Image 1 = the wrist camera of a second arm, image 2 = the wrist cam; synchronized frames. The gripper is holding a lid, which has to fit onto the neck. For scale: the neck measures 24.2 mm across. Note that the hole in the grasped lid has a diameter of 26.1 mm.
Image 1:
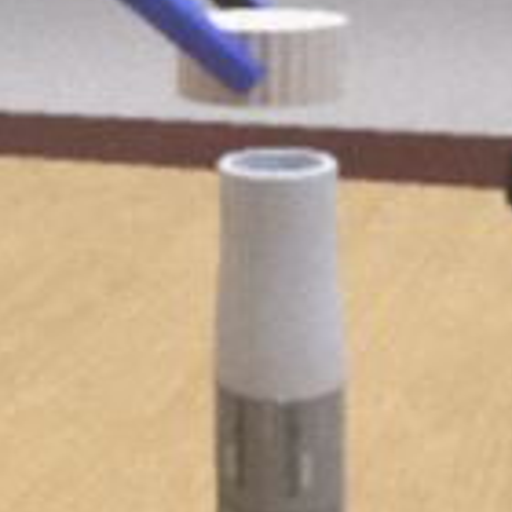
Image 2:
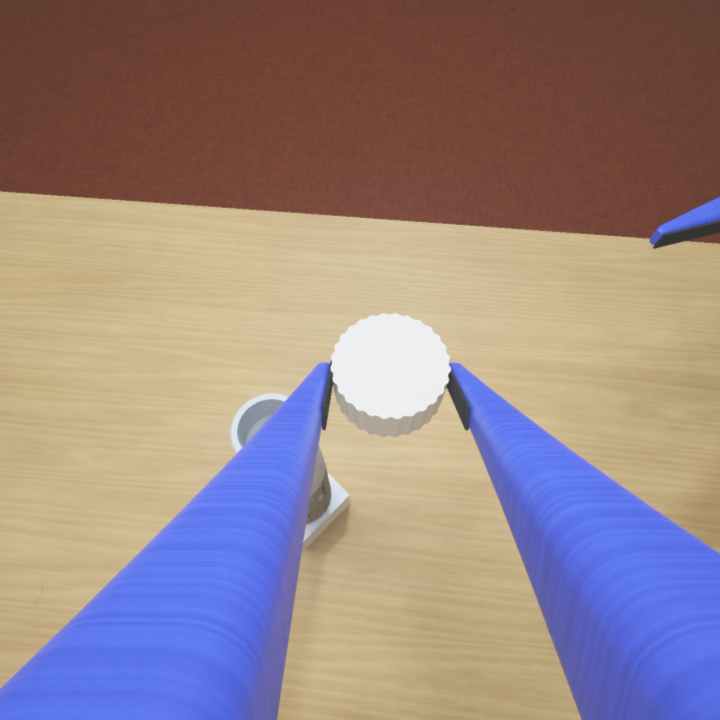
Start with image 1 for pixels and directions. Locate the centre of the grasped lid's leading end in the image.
[261, 93]
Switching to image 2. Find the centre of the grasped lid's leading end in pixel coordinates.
[388, 385]
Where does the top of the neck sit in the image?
[269, 428]
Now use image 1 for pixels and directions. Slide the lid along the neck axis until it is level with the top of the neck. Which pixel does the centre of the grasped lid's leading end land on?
[262, 206]
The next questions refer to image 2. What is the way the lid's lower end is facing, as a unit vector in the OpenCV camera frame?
[0.02, 0.48, 0.88]
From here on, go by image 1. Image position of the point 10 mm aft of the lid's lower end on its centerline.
[261, 37]
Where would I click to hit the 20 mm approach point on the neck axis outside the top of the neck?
[275, 66]
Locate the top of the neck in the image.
[276, 161]
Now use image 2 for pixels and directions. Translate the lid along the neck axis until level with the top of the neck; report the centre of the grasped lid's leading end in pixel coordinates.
[385, 412]
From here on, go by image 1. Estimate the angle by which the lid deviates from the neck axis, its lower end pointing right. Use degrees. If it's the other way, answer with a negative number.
-1
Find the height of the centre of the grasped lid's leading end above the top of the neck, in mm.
20.7
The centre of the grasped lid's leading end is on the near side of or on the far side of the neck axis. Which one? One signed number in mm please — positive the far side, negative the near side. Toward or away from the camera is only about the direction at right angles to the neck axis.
-36.4
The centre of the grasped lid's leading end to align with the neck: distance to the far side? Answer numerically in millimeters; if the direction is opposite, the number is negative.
36.4
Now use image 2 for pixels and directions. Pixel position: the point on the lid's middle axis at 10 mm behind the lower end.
[389, 368]
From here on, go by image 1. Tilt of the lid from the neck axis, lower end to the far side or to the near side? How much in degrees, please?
0 degrees
